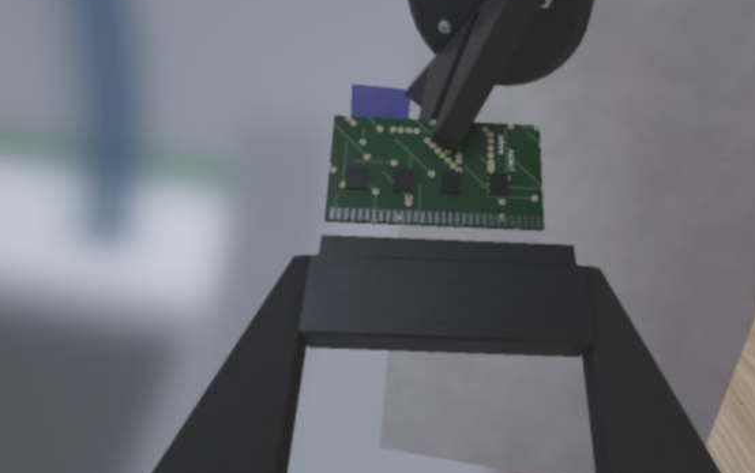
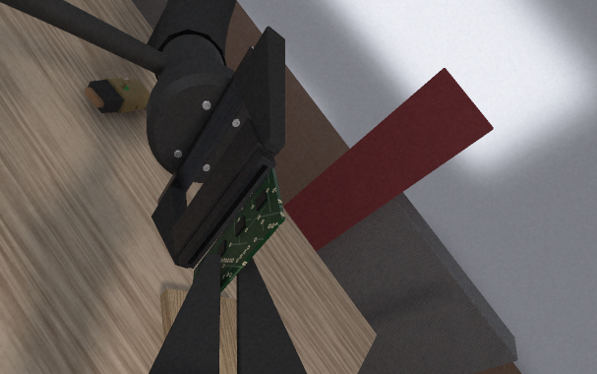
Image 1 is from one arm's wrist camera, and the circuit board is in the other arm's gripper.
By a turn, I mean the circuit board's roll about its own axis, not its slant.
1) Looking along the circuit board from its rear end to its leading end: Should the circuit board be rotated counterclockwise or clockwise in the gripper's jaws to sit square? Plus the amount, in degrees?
counterclockwise, 29 degrees

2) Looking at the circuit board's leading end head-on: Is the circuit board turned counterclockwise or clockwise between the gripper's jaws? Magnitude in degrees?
counterclockwise, 29 degrees
